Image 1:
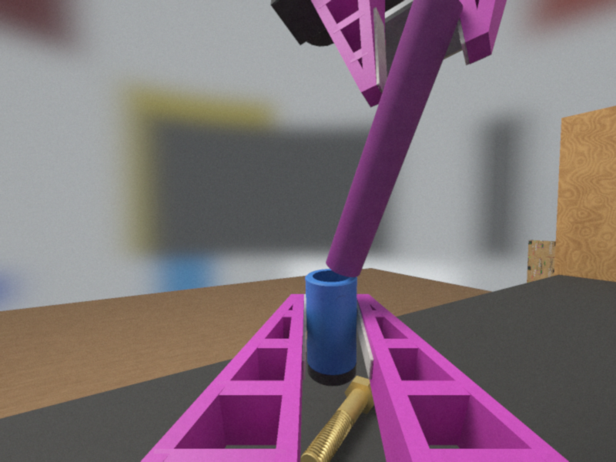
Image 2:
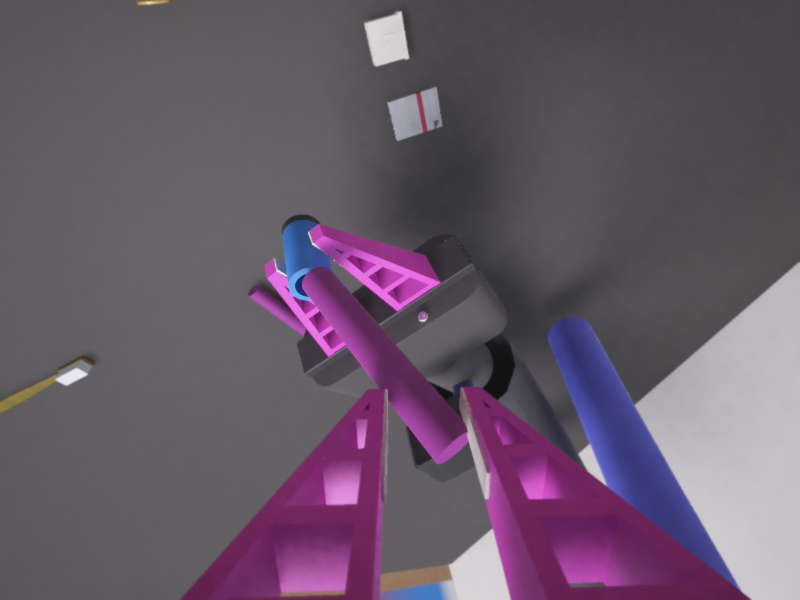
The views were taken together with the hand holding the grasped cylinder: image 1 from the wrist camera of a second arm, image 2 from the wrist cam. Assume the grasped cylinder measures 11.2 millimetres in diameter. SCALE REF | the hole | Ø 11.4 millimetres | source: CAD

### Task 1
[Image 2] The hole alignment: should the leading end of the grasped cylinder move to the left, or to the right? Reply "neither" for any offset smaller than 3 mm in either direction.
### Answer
neither
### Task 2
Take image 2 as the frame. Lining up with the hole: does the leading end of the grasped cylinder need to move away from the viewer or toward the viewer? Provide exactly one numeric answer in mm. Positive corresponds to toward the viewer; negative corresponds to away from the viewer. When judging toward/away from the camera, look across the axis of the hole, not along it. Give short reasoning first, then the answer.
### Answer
Image 2: tip at (317, 280), hole at (312, 285)
Image 1: tip at (343, 267), hole at (331, 275)
Let g be the gap along the axis, d the offset away from image 2's camera, and s the offset to the right in image 2
s ≈ 2.1 mm
In image 2 it looks -1.3 mm out along the axis: 0.69 g + 0.73 d - 0.01 s = -1.3
In image 1 it looks 2.7 mm out along the axis: 0.95 g - 0.27 d - 0.16 s = 2.7
Solving: g = 2.1 mm, d = -3.8 mm
Answer: -3.8
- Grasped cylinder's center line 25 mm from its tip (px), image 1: (370, 190)
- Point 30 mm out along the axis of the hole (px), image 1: (330, 175)
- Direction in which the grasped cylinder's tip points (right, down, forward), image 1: [-0.27, 0.90, 0.35]
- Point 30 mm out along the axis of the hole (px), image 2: (324, 354)
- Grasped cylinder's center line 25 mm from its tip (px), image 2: (356, 327)
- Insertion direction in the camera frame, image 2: [-0.27, -0.71, 0.65]
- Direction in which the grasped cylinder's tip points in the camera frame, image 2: [-0.59, -0.60, 0.54]
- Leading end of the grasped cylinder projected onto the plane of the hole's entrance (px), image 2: (316, 276)
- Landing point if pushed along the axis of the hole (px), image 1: (343, 273)
